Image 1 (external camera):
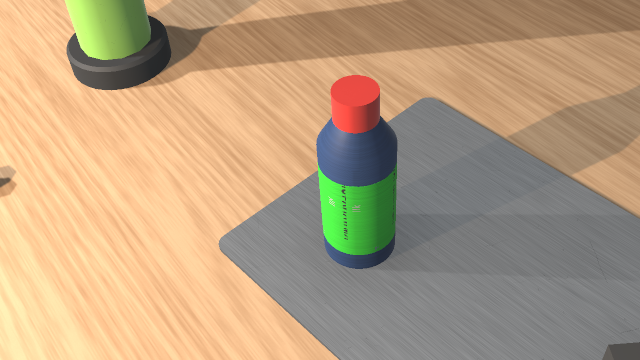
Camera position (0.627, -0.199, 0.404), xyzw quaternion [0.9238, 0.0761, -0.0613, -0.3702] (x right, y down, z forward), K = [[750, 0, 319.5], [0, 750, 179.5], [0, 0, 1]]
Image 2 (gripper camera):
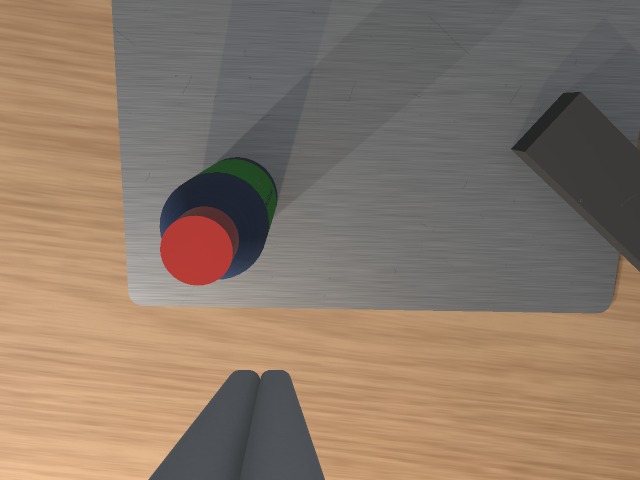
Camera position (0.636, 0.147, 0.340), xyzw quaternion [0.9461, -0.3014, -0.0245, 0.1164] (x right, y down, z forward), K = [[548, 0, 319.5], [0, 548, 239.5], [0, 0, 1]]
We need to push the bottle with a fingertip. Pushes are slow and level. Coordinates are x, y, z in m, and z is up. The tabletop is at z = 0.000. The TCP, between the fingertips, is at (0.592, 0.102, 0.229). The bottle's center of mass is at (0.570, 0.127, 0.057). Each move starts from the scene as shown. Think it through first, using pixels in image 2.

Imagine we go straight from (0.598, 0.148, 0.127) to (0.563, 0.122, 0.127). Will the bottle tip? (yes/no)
Center of mass: (225, 213)
Path: (225, 164) to (194, 267)
The push is 0.127 m up, and the edge of the base is 0.024 m past the center of mass.
Tipping takes table friction over about 0.2, and most tables have more.
Answer: yes

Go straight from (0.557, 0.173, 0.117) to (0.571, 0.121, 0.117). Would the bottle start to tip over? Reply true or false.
Center of mass: (225, 213)
Path: (107, 170) to (216, 252)
The push is 0.117 m up, and the edge of the base is 0.024 m past the center of mass.
Tipping takes table friction over about 0.2, and most tables have more.
Answer: true
